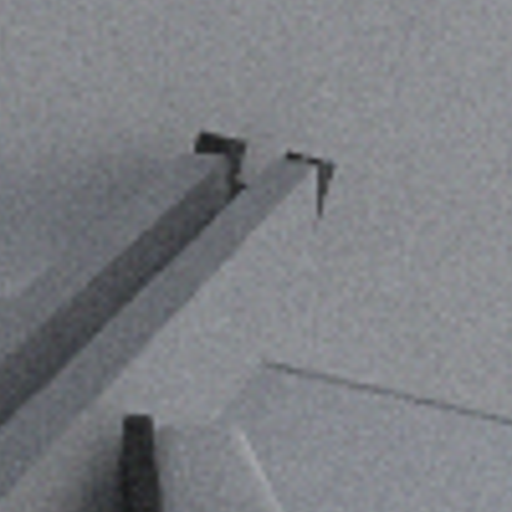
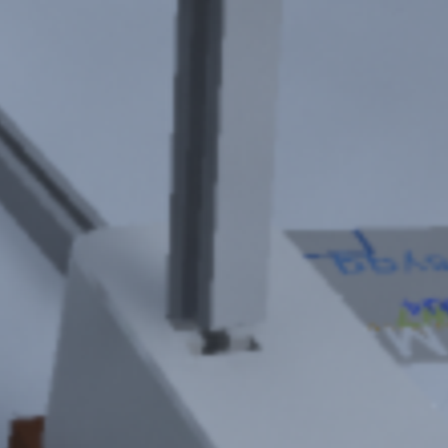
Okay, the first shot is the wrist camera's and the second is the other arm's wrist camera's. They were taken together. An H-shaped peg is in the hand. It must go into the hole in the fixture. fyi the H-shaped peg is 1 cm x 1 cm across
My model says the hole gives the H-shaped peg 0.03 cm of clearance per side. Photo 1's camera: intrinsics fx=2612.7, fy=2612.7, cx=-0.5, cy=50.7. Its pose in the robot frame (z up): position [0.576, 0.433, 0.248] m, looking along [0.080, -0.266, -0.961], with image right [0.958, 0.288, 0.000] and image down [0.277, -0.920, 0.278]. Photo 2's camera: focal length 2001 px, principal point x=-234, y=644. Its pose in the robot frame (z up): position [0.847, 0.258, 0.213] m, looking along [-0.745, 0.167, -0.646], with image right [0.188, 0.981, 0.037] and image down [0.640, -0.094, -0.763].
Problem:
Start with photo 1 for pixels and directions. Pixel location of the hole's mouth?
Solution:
x=248, y=211
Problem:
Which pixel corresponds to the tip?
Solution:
x=250, y=221
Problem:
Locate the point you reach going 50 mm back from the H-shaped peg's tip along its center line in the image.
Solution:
x=45, y=434
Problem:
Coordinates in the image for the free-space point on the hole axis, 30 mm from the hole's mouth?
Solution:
x=290, y=368
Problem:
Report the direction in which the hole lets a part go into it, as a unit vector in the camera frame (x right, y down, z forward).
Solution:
[0.00, -0.28, 0.96]
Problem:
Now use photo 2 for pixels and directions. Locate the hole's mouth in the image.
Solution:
x=213, y=333
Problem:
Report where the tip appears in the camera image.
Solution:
x=215, y=321
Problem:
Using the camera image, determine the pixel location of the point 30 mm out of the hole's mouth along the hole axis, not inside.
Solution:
x=253, y=143
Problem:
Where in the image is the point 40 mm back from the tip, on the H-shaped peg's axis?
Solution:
x=228, y=33
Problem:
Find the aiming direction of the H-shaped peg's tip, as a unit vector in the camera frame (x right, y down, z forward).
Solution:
[0.04, 0.93, 0.36]
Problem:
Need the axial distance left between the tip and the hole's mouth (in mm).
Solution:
2.1 mm
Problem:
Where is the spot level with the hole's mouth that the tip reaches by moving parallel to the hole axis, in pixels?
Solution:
x=213, y=333
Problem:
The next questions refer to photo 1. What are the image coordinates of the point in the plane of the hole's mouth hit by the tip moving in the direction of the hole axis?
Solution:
x=248, y=212
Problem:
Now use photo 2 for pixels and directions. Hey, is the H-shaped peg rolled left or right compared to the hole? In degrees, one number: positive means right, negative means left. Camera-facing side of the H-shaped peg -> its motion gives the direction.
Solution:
14.3
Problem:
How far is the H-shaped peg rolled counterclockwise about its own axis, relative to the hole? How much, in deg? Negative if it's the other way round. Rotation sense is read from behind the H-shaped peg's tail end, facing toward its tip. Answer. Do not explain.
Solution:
14.3
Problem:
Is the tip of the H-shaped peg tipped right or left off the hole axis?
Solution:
right
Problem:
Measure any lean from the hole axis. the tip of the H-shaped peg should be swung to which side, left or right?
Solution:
left
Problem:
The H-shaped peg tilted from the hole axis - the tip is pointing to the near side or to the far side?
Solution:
near side
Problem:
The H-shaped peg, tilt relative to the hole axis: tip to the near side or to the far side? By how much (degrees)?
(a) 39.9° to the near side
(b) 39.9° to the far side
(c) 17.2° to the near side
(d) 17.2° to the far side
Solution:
c
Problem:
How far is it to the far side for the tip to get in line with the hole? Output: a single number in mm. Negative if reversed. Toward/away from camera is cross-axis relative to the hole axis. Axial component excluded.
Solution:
0.0
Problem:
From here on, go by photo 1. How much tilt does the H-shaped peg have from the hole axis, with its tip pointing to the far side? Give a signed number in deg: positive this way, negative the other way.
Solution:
10.1
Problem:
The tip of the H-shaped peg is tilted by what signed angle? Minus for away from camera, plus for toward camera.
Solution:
-10.1°
